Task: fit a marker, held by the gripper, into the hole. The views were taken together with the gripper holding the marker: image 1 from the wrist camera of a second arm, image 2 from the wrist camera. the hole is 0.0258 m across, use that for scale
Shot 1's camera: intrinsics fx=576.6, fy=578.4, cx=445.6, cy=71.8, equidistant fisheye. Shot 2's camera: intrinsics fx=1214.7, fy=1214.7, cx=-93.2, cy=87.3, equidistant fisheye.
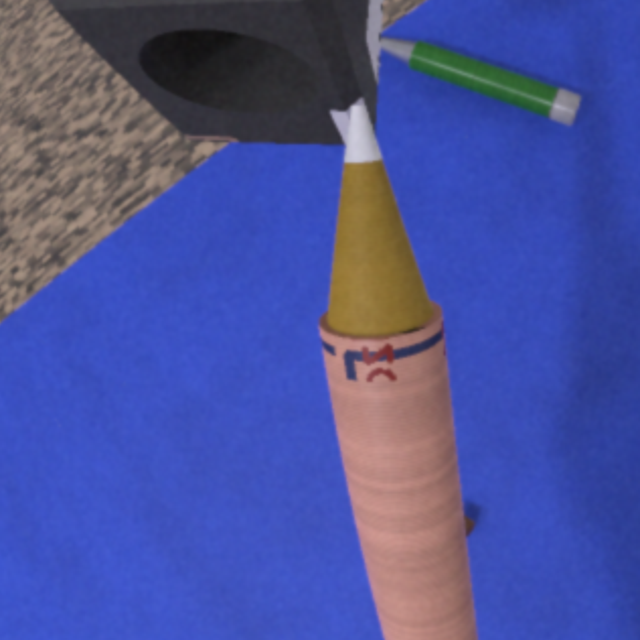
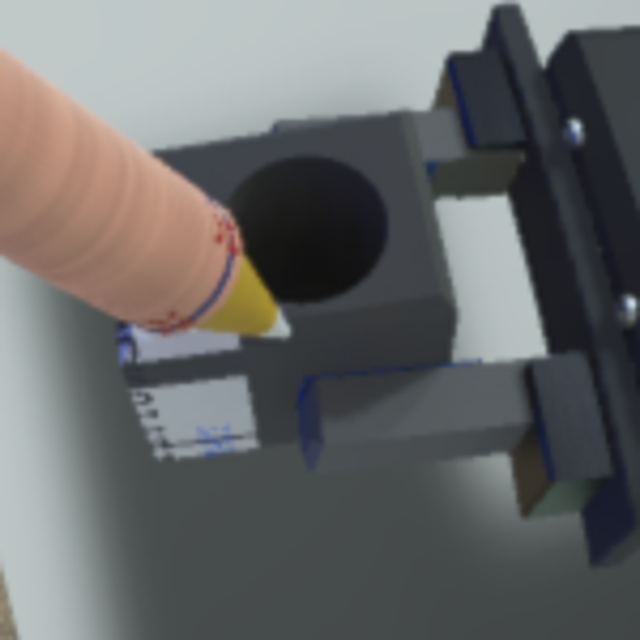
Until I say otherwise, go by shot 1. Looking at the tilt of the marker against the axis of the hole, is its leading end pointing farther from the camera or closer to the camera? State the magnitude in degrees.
21° closer
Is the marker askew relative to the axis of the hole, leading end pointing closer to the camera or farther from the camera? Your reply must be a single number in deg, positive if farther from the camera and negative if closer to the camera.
-21
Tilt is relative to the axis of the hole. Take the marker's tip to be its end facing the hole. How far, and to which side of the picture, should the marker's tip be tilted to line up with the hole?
11° to the right
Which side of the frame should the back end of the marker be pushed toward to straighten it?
Left
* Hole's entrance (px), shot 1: [228, 76]
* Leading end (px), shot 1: [358, 105]
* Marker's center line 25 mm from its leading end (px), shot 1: [376, 281]
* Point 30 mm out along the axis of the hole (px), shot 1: [199, 300]
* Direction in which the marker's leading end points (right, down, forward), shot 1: [-0.09, -0.99, 0.05]
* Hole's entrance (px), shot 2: [303, 227]
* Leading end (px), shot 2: [284, 332]
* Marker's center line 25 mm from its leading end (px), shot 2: [197, 278]
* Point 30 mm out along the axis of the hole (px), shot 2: [292, 107]
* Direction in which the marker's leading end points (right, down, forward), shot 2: [0.67, 0.42, 0.62]
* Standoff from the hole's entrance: 1.8 mm
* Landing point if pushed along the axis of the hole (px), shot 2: [284, 337]
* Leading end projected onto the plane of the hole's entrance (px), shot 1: [359, 93]
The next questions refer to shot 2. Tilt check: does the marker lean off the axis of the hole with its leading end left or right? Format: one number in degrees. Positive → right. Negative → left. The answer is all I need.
+23
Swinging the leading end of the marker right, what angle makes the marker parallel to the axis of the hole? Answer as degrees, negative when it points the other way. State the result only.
-23
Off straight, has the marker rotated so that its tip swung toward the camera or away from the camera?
Away from the camera
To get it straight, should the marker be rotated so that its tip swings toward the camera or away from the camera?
Toward the camera
